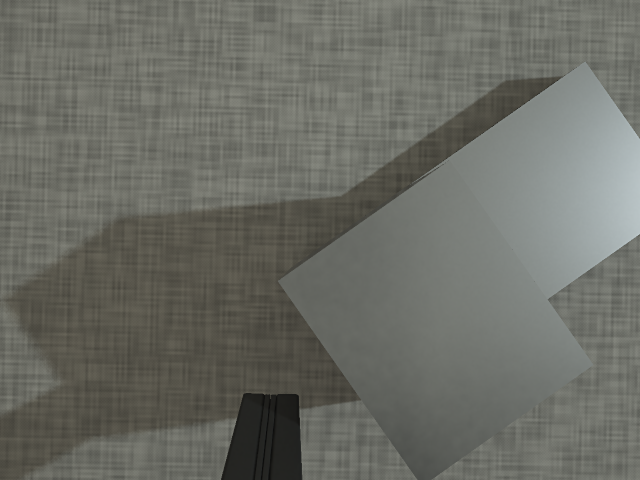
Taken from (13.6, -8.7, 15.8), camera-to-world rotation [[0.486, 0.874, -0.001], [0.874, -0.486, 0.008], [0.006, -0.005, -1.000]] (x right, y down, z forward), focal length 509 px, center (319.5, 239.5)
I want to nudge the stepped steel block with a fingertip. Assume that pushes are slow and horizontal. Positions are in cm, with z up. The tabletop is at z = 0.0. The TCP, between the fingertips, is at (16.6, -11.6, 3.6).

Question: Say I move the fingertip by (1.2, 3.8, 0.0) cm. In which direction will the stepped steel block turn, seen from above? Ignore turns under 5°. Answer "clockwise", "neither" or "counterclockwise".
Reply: counterclockwise

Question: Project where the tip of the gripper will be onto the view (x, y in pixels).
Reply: (434, 375)

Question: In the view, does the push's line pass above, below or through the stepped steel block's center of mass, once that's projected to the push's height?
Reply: Below it

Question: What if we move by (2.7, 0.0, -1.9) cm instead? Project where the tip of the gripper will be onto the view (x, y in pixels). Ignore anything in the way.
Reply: (326, 475)

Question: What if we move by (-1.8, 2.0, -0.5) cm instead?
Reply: (309, 302)

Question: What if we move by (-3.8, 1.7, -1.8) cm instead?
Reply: (263, 236)

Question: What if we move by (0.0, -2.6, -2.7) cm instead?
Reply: (203, 422)

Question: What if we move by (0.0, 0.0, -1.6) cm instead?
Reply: (276, 391)

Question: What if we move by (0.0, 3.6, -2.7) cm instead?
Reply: (386, 320)
